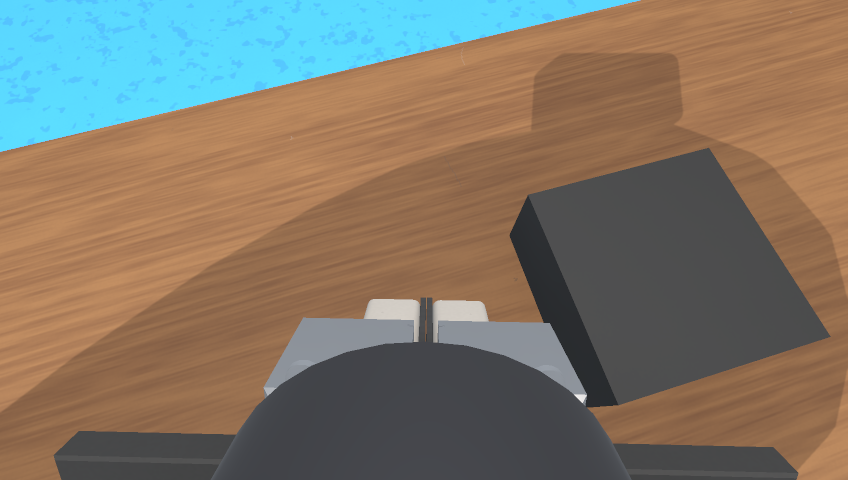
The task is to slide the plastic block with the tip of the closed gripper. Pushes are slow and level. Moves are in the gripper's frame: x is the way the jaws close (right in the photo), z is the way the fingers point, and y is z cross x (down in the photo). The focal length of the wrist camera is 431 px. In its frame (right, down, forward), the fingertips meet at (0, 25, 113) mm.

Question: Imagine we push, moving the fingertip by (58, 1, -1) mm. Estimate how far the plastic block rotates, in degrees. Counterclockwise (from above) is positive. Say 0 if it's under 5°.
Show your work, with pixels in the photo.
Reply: The push goes from (425, 336) to (648, 348).
In the photo, it goes mostly right.
The center of mass is at (643, 277). Projected to the push's height, it's at (660, 266).
The push's line passes below the center of mass.
Pushing right, below the center of mass, turns it counterclockwise.
Answer: 37
